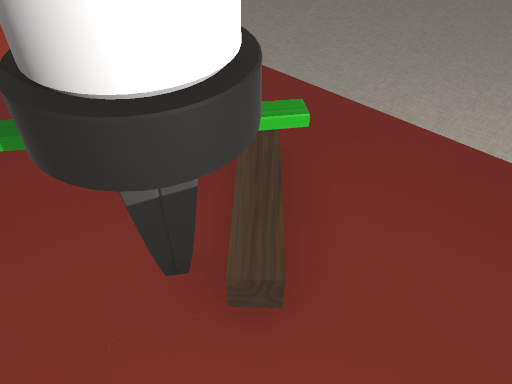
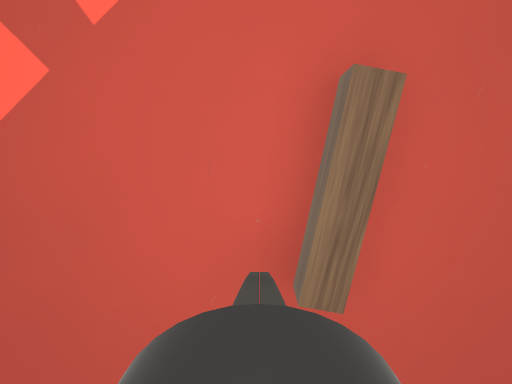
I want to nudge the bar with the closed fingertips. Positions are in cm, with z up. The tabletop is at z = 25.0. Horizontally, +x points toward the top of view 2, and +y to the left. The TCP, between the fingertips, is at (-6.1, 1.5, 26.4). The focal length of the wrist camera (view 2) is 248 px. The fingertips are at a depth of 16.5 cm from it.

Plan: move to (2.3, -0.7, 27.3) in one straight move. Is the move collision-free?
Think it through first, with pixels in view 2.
Path of the gripper's tip: (259, 274) to (297, 146)
Height above the table: 1.4 cm to 2.3 cm
Nothing is in the way.
Answer: Yes.

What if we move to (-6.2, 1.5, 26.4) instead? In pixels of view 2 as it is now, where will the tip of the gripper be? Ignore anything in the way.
(260, 276)

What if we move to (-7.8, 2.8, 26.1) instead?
(240, 294)
